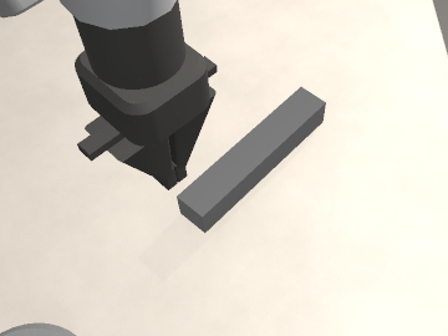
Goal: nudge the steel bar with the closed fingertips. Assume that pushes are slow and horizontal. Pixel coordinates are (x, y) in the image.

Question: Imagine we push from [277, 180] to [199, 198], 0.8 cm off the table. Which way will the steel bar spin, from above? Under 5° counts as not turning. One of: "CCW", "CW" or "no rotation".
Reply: CW
